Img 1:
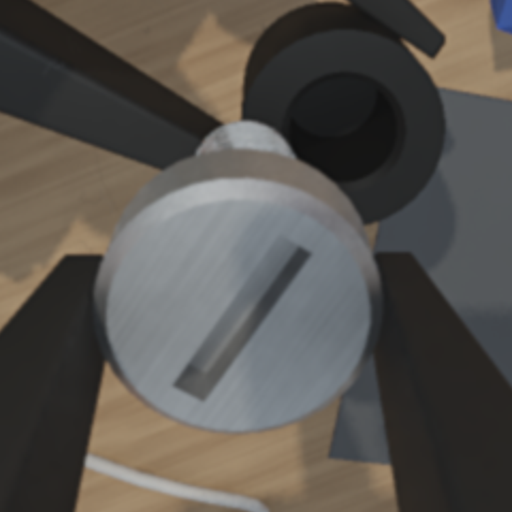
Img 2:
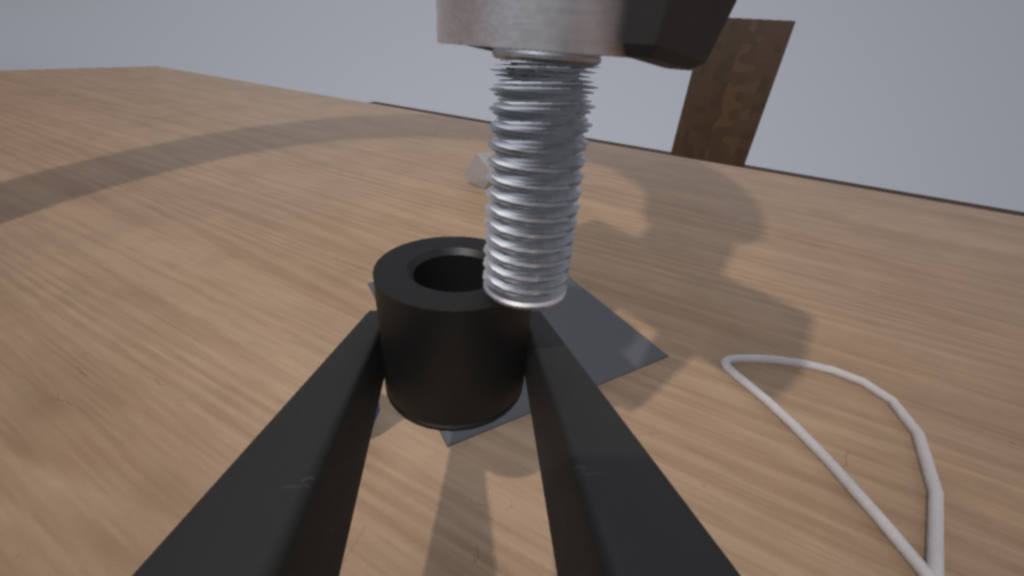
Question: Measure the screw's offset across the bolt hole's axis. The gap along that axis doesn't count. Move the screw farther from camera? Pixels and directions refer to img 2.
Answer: Yes

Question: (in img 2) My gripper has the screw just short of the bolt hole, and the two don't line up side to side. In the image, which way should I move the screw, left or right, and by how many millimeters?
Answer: Left, 13.5 mm

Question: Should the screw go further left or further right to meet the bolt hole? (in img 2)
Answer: left

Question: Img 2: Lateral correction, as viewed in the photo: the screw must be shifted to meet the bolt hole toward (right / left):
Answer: Left
